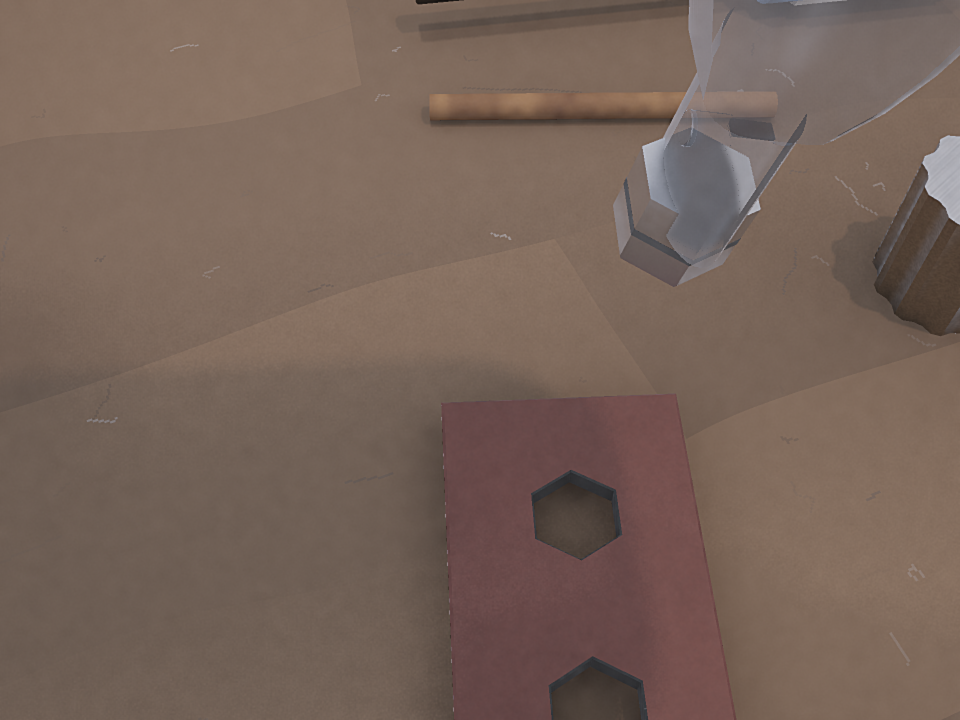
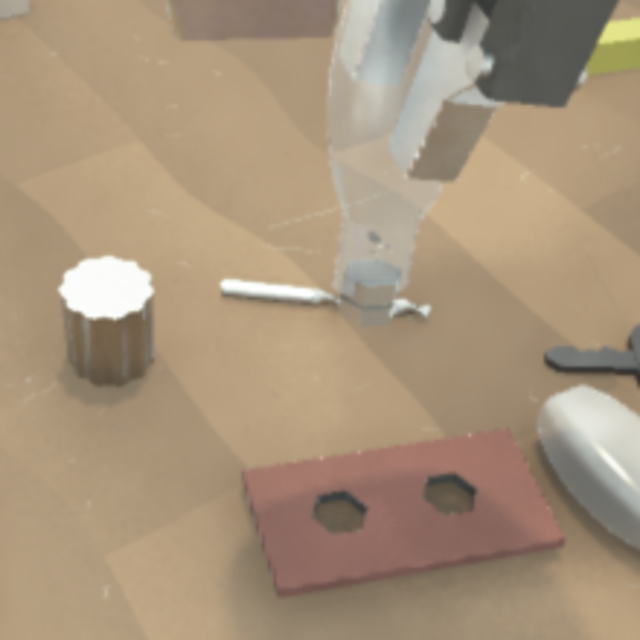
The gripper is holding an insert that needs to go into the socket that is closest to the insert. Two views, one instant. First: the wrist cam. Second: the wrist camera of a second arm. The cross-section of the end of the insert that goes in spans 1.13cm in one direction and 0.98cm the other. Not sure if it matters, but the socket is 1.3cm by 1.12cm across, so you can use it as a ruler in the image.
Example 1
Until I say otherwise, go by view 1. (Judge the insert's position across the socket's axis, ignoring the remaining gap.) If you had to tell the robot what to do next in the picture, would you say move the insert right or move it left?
I'd say move it left.

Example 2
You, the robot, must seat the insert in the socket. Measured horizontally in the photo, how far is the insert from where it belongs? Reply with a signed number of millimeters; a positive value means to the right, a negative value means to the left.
+2.9 mm

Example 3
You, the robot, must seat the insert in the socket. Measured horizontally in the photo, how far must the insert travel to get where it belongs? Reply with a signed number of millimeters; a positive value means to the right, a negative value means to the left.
-2.9 mm

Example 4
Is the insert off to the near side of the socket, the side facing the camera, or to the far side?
far

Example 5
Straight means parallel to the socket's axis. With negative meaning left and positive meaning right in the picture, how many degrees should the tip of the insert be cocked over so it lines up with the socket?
11.4°

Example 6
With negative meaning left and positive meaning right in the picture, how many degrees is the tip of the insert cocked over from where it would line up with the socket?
-11.4°
